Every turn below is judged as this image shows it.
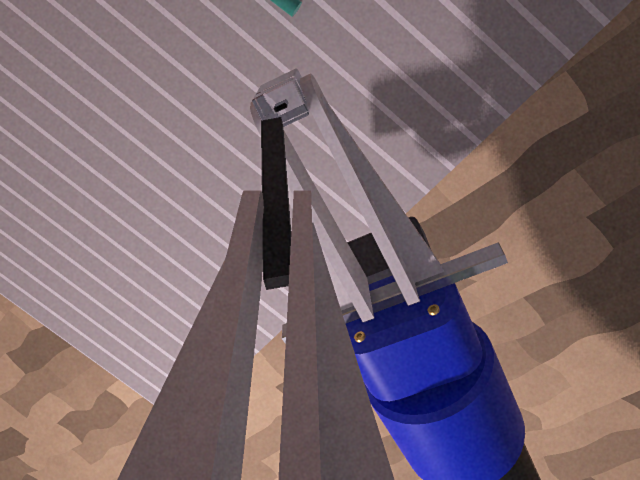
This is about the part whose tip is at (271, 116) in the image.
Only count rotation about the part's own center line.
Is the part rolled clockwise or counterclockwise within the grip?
counterclockwise

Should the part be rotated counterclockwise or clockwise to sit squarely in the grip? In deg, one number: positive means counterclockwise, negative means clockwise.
-9
